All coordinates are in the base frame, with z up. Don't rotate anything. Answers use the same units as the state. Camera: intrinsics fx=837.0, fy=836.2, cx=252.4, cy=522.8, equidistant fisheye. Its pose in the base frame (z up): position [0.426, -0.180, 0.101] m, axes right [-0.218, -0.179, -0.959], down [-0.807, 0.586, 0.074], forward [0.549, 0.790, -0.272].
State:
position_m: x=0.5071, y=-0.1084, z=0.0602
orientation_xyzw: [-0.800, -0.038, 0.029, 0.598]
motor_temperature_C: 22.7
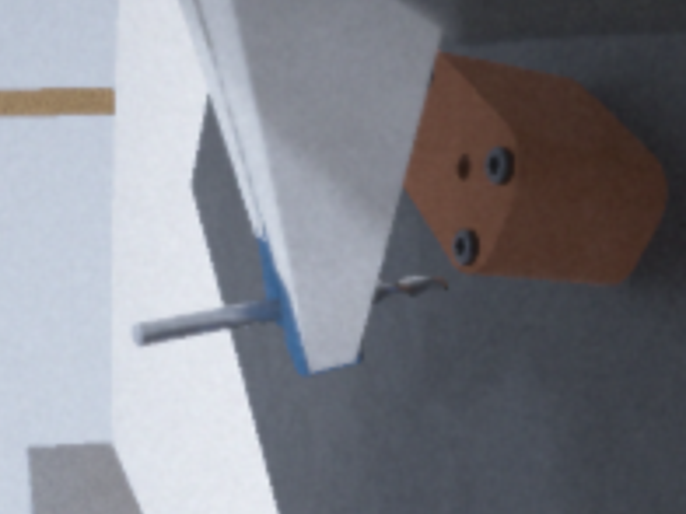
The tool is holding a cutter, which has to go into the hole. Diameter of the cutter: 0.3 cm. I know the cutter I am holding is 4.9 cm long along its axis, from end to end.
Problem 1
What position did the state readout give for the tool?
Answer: x=0.5071, y=-0.1084, z=0.0602

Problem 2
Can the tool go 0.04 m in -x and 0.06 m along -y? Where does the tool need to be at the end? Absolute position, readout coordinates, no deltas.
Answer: x=0.4671, y=-0.1684, z=0.0602
